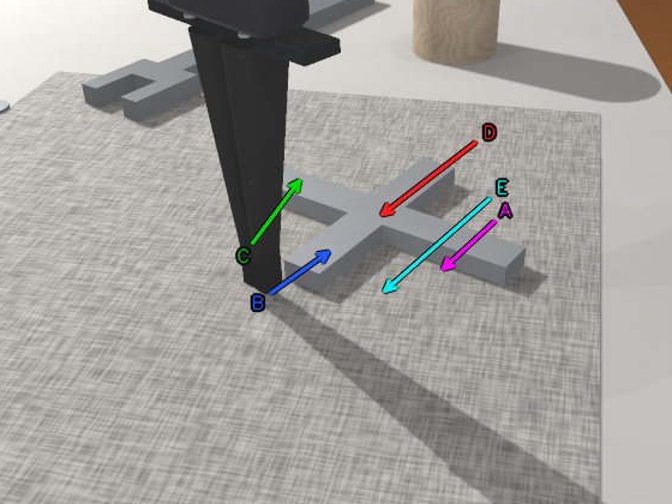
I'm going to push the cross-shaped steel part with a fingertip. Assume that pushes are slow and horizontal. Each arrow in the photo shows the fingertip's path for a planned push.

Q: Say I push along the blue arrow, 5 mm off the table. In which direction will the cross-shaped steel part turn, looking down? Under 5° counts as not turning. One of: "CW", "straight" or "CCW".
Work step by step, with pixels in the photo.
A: The push goes from (271, 292) to (328, 252).
In the photo, it goes mostly right.
The center of mass is at (376, 218).
The push's line passes through the center of mass.
Pushing right, through the center of mass, slides it with almost no turn.
Answer: straight
